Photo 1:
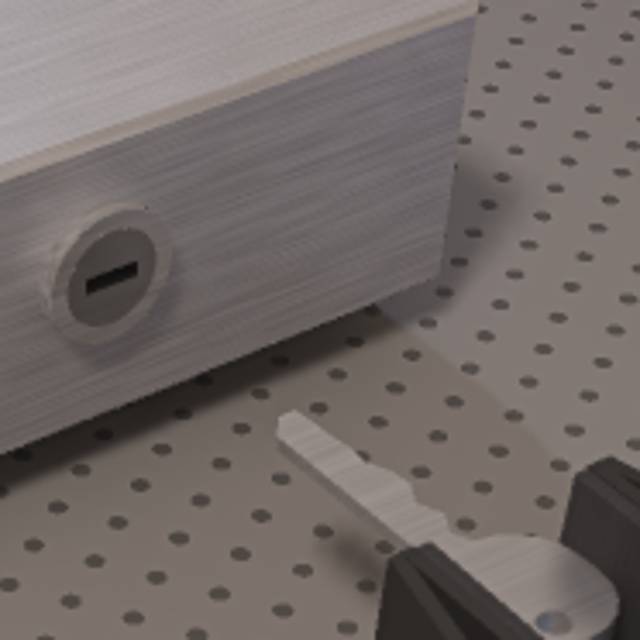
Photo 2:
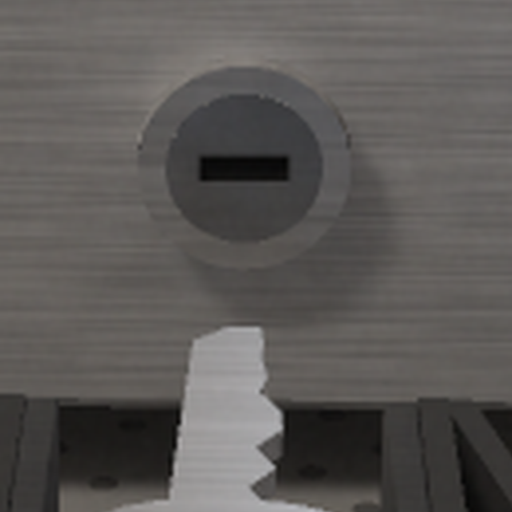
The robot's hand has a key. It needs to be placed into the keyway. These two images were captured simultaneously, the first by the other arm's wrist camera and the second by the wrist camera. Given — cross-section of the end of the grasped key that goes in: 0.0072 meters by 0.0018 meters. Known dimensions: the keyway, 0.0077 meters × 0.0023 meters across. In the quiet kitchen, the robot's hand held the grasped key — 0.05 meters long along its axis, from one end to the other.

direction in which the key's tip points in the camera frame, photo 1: [-0.52, -0.58, 0.63]

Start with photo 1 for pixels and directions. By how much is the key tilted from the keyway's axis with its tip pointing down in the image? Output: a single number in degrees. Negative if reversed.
0

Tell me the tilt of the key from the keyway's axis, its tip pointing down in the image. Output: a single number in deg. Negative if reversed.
0
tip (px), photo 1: (287, 419)

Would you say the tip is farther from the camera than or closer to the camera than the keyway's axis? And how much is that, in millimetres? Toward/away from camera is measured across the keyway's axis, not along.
0.1 mm closer
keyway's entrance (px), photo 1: (112, 277)
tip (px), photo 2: (245, 338)
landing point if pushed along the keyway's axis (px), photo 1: (112, 276)

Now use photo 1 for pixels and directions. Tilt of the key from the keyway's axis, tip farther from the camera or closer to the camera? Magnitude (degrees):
4° farther
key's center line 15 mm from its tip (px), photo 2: (236, 420)
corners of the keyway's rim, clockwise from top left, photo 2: (198, 155), (290, 156), (289, 181), (198, 180)
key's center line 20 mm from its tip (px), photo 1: (395, 506)

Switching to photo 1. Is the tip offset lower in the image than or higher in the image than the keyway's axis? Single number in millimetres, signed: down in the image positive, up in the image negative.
-0.1
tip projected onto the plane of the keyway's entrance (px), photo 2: (244, 166)
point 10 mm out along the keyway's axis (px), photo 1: (160, 317)
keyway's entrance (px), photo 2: (244, 168)
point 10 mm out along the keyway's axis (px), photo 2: (244, 213)
